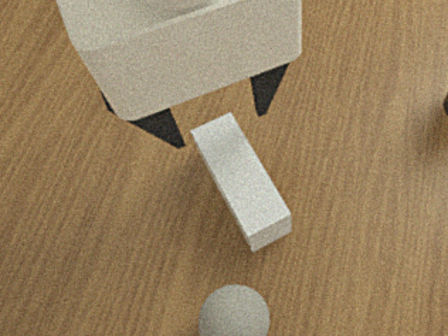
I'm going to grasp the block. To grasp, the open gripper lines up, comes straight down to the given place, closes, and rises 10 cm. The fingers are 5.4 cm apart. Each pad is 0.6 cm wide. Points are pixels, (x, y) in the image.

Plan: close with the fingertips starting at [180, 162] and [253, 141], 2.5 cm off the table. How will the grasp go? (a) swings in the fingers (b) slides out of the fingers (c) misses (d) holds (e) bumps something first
d
